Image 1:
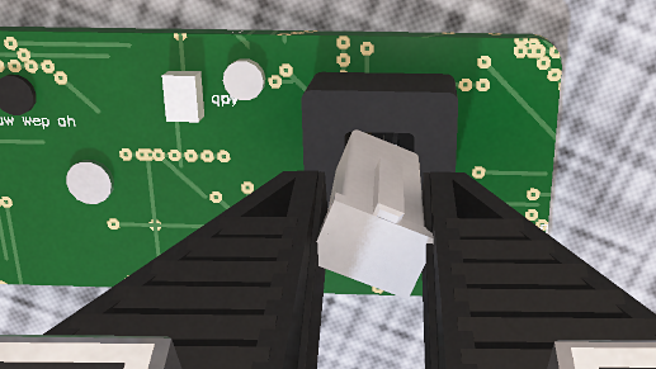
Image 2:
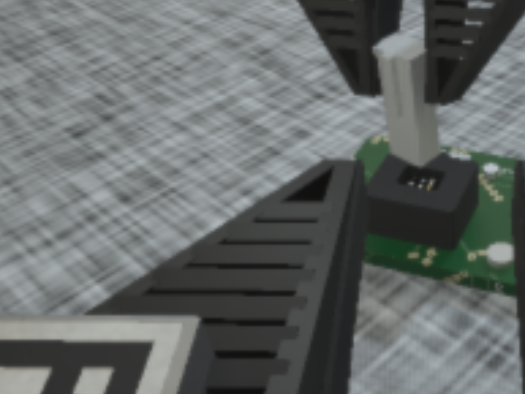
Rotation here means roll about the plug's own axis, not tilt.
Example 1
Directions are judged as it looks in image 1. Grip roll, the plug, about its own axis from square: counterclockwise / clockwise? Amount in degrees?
Clockwise, 22.6°

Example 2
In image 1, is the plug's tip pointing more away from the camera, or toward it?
Away

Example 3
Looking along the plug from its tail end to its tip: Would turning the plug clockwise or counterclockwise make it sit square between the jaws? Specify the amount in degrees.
Counterclockwise, 22.6°

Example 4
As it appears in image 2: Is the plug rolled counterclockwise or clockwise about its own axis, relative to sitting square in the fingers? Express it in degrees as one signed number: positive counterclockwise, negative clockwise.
-22.6

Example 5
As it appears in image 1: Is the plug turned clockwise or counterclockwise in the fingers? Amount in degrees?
Clockwise, 22.6°
